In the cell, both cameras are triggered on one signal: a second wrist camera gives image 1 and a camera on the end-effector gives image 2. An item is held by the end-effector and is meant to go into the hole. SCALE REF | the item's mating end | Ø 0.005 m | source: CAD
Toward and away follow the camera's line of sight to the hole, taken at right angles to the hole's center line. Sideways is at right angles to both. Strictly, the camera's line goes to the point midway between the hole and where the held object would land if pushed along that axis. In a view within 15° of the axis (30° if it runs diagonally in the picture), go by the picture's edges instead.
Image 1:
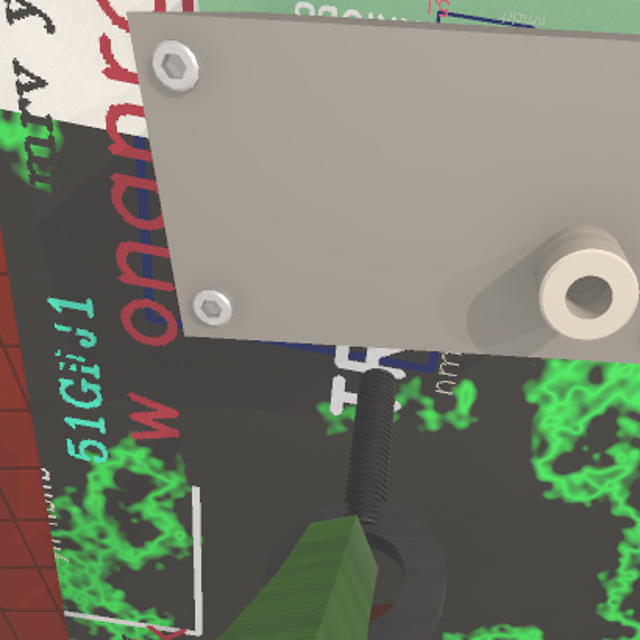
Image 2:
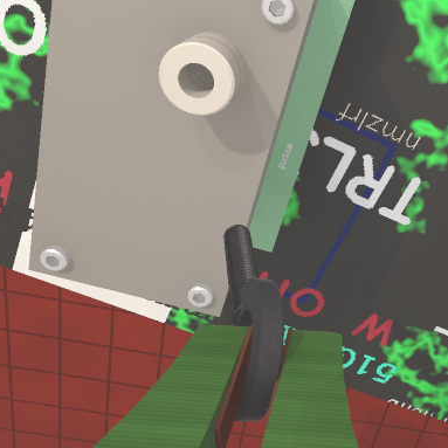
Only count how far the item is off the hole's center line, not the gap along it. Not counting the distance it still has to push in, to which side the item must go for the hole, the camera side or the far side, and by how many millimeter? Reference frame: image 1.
To the camera side, 13 mm.

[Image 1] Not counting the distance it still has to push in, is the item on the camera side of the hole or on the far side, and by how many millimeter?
On the far side, 13 mm.

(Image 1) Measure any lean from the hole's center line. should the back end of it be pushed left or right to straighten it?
left

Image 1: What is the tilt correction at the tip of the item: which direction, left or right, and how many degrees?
Right, 5°

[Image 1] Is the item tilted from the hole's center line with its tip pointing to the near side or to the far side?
near side

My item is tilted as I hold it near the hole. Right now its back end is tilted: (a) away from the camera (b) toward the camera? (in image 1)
a
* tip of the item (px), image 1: (378, 380)
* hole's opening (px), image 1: (589, 297)
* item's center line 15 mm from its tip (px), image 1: (368, 471)
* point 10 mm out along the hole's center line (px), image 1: (600, 333)
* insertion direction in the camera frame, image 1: [0.03, -0.47, 0.88]
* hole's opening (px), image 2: (196, 80)
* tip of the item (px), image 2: (237, 235)
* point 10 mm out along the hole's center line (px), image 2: (177, 98)
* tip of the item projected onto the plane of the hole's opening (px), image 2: (237, 233)
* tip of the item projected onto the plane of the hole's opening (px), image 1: (378, 377)

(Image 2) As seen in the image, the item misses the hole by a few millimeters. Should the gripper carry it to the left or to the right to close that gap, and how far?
To the left, 19 mm

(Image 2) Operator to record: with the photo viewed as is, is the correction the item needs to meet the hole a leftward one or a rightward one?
Leftward
